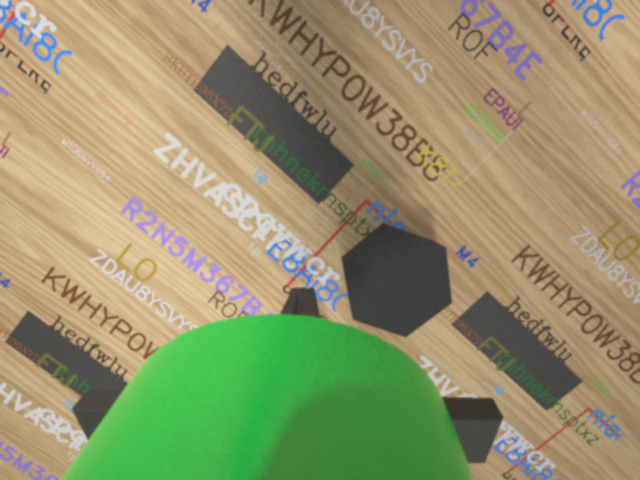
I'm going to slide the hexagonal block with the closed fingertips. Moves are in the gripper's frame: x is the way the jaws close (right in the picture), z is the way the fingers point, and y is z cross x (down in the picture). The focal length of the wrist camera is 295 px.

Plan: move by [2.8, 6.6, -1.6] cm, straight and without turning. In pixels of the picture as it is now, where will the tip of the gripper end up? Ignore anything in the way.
[362, 426]

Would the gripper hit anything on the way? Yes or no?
No

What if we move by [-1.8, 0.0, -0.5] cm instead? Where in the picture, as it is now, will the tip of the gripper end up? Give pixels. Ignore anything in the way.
[261, 299]

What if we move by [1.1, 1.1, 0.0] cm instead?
[329, 313]

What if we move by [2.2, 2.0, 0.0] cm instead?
[351, 329]
